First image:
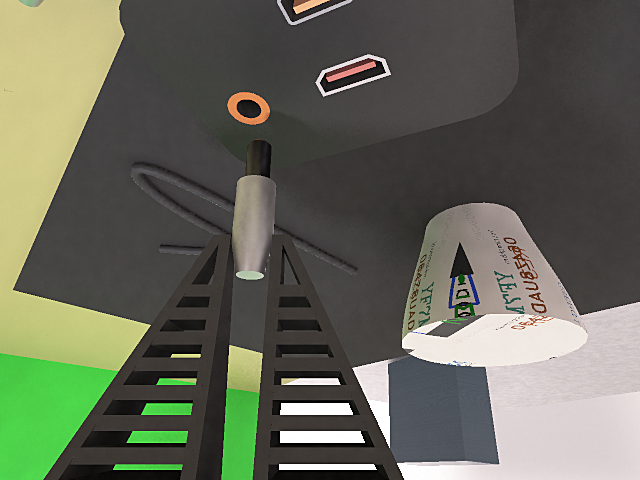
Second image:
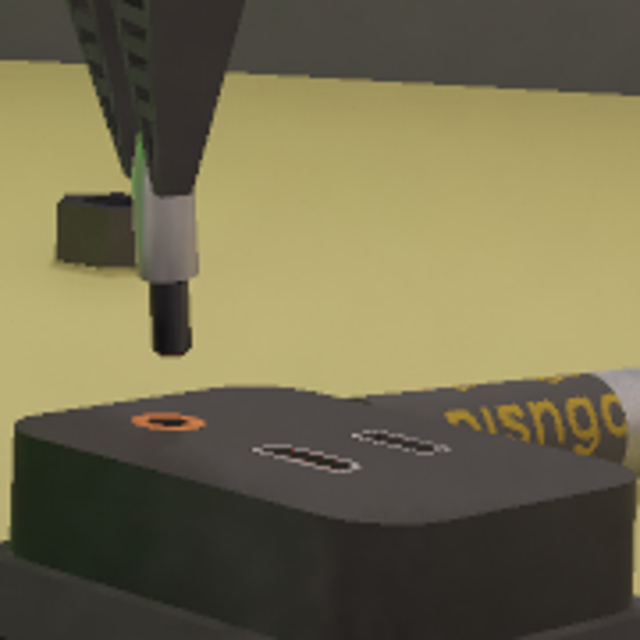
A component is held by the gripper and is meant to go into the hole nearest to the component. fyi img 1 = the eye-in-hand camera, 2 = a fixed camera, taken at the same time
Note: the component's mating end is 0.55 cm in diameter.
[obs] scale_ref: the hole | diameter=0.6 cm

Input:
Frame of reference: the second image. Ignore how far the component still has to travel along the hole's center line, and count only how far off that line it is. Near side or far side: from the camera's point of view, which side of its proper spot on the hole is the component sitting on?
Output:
Near side

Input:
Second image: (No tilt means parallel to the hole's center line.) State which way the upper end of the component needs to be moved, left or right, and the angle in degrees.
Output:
Right, 5.3 degrees

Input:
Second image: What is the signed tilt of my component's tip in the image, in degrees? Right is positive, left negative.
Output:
5.3°

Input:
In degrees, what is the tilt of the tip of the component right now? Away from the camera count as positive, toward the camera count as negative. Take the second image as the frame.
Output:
+5.5°
